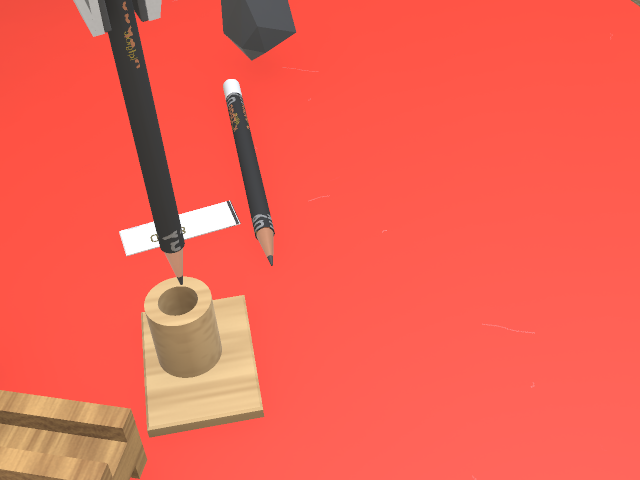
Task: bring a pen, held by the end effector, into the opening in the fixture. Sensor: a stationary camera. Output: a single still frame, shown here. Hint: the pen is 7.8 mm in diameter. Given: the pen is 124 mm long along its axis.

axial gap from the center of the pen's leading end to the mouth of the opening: 6.1 mm
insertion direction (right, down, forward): [0.07, 0.73, 0.68]
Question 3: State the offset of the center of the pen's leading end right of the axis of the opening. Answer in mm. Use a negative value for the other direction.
+2.4
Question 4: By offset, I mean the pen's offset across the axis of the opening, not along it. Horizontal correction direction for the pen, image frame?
left
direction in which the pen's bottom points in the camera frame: [0.07, 0.73, 0.68]
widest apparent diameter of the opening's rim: 41 px
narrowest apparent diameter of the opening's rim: 29 px
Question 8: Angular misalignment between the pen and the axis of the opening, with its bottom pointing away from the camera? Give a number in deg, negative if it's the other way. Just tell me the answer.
0
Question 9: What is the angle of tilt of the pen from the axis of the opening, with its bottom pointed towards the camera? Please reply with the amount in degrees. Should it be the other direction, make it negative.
0
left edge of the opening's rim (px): x=157, y=305
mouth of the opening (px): x=177, y=300
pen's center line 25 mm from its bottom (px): x=168, y=227
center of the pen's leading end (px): x=181, y=284
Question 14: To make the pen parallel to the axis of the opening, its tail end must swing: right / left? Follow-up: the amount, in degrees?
0 deg
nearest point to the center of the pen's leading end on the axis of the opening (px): x=174, y=287
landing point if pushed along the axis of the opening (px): x=184, y=297
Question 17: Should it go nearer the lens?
Yes
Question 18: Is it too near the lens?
No
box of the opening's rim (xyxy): [157, 286, 197, 315]
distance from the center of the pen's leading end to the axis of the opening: 2.5 mm
